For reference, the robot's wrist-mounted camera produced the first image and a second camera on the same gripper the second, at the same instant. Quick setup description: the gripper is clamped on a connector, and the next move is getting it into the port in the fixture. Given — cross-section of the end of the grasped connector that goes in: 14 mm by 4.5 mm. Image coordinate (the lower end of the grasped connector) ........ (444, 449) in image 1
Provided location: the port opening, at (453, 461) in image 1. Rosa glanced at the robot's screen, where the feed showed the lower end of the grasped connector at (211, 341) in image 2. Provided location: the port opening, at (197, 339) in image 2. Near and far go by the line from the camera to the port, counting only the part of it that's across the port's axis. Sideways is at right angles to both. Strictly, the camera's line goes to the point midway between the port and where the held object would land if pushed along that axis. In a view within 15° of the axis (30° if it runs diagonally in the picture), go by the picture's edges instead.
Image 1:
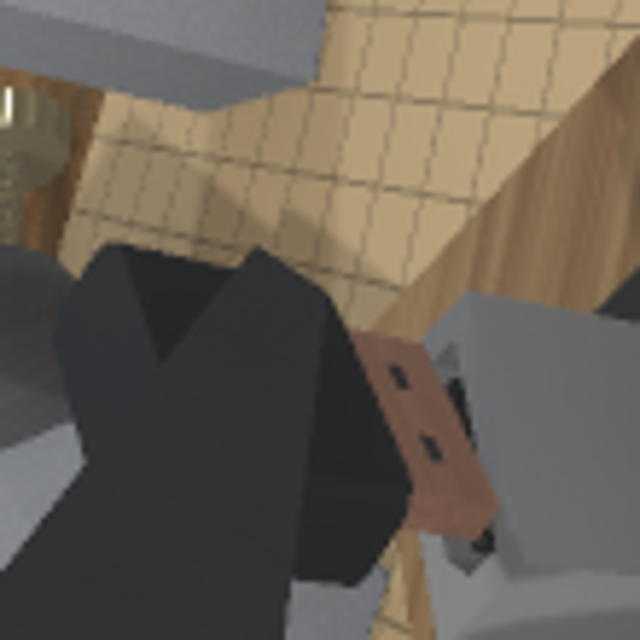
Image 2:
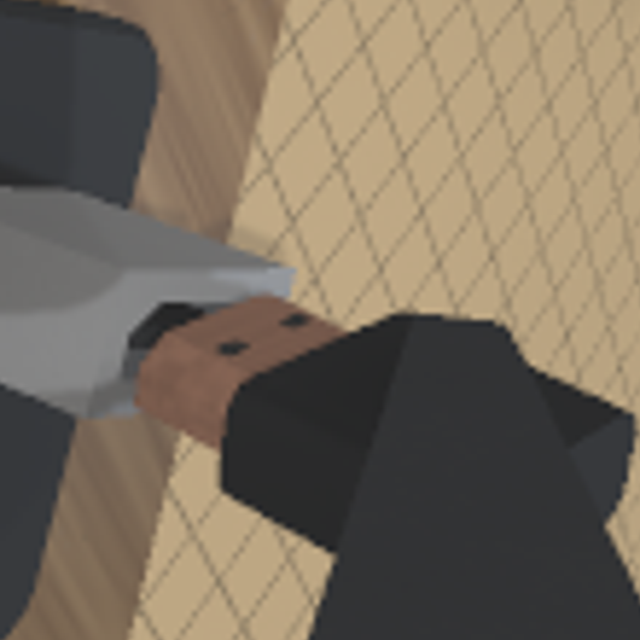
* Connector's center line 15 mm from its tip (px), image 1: (267, 417)
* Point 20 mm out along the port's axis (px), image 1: (197, 425)
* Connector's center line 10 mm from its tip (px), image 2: (329, 401)
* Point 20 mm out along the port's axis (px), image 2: (454, 439)
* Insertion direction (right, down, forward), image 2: [-0.83, -0.19, 0.52]
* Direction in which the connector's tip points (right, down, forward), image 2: [-0.80, -0.26, 0.54]
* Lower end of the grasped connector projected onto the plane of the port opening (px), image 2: (204, 338)
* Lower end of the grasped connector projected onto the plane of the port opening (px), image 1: (451, 450)
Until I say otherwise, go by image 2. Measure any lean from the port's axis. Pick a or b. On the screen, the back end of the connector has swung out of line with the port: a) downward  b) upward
a
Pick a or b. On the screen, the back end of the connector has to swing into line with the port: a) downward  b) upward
b
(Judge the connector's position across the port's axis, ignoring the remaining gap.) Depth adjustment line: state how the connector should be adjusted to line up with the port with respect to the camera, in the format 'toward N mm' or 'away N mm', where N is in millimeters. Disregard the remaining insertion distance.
toward 0.7 mm
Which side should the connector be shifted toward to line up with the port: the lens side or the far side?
the lens side
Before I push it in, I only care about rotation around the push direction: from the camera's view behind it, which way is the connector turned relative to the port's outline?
Counterclockwise
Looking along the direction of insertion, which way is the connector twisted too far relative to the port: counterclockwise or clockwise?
counterclockwise
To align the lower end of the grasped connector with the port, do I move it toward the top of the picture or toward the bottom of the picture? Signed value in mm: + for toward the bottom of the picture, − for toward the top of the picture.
0.2
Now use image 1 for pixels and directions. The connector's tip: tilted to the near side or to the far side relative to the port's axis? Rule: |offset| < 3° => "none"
Far side
